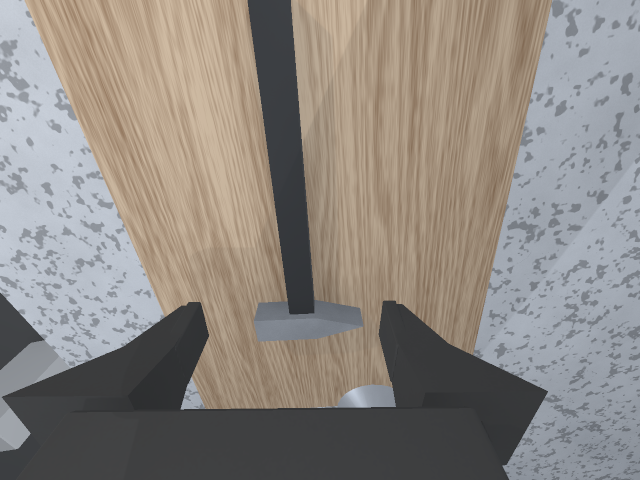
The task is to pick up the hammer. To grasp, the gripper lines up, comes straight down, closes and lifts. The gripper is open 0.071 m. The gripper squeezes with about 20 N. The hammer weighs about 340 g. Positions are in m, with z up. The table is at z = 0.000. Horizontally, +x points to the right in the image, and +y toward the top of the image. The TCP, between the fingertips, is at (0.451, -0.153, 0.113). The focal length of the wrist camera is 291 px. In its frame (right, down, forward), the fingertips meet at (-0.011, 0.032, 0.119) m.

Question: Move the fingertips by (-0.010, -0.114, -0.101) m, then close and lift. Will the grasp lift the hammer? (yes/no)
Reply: no

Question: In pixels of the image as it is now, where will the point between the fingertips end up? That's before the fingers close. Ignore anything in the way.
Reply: (296, 335)

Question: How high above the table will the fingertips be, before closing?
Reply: 0.012 m

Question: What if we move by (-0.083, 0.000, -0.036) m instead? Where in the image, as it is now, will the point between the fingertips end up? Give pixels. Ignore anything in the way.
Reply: (135, 270)

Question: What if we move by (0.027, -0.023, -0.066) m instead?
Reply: (343, 273)
